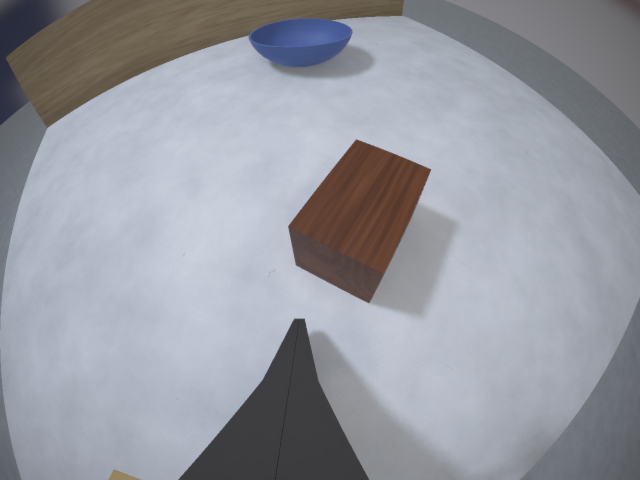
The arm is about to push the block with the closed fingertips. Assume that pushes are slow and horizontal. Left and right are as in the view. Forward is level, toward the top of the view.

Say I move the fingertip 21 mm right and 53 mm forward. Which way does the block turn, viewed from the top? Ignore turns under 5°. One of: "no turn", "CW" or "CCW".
CW

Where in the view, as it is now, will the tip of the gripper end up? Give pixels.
[334, 249]
